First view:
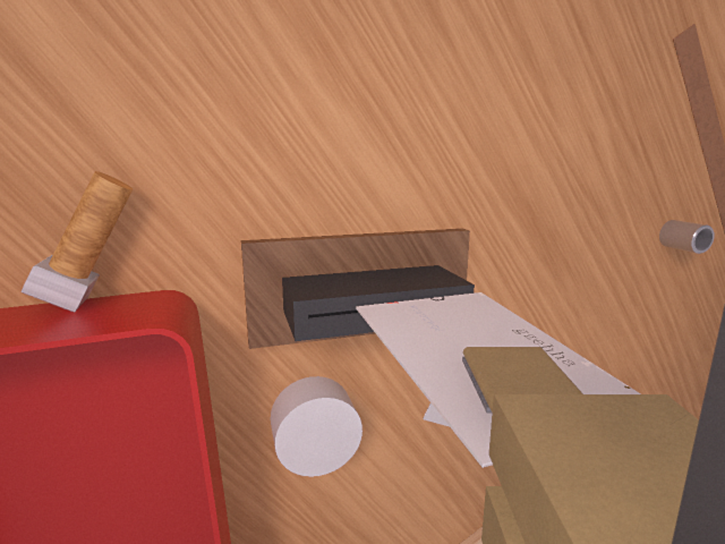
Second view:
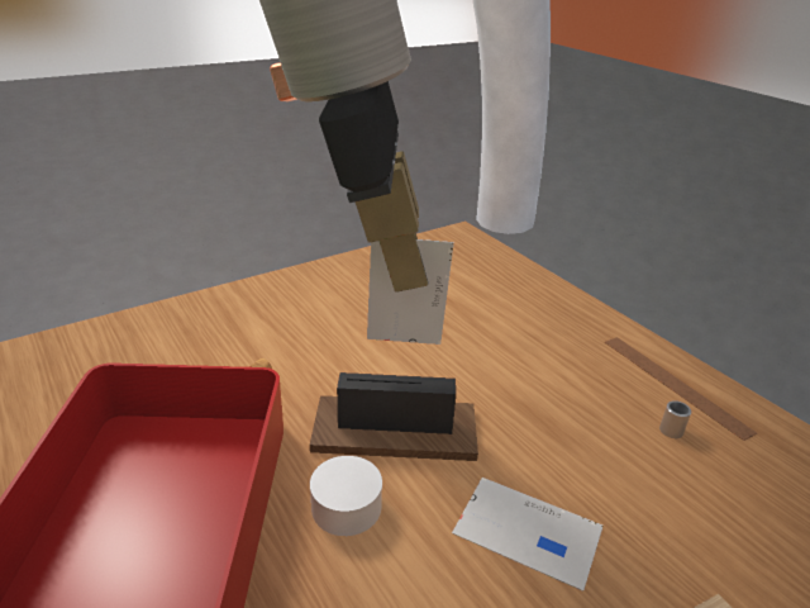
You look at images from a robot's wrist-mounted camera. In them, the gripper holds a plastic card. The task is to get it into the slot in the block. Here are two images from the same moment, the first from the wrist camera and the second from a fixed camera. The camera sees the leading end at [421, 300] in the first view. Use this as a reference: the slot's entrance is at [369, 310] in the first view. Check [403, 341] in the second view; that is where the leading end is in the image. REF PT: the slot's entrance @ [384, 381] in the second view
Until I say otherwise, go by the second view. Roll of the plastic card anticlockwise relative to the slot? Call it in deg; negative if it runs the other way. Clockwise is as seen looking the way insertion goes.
0

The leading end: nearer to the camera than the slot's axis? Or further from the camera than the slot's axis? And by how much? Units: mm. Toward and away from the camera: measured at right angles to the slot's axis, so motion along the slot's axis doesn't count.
Further, 12.5 mm

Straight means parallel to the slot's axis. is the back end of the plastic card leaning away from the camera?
no
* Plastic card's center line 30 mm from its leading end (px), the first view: [460, 332]
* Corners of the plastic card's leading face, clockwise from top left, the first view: [359, 306], [478, 292], [477, 294], [359, 308]
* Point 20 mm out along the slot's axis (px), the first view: [384, 327]
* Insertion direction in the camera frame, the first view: [-0.29, -0.25, 0.92]
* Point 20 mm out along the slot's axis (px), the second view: [385, 359]
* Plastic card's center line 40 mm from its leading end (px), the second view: [407, 296]
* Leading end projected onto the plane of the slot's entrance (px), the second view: [402, 371]
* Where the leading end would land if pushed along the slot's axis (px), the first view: [396, 281]
